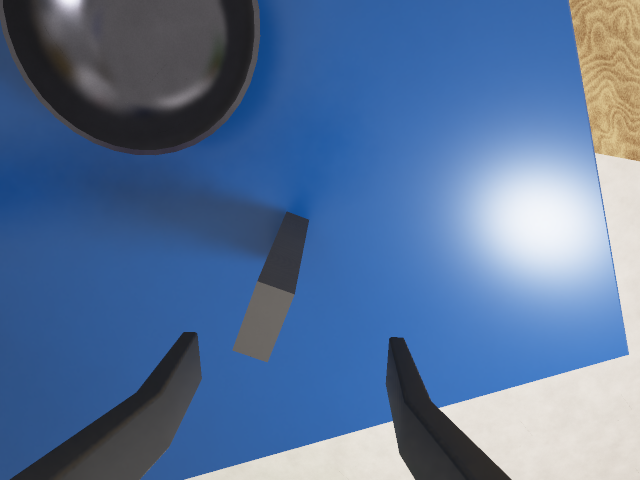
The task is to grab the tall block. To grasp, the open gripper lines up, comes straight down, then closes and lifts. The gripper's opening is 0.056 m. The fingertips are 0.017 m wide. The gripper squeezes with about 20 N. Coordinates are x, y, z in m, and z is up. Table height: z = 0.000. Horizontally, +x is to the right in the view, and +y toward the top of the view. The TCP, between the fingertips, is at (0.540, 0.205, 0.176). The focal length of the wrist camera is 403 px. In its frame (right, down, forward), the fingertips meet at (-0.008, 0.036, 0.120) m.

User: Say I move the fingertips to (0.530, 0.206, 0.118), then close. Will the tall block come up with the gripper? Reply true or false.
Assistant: false

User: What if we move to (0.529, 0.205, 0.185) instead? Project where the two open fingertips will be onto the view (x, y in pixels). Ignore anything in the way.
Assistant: (152, 375) and (353, 381)

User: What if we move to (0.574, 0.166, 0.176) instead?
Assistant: (313, 460) and (485, 466)

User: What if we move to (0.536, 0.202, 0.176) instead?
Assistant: (187, 367) and (372, 372)

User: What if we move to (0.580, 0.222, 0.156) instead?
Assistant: (333, 280) and (503, 284)

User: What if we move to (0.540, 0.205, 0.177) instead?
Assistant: (198, 359) and (387, 364)

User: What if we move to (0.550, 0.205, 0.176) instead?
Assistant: (232, 357) and (420, 362)

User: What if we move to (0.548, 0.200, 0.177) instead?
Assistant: (225, 374) and (413, 380)
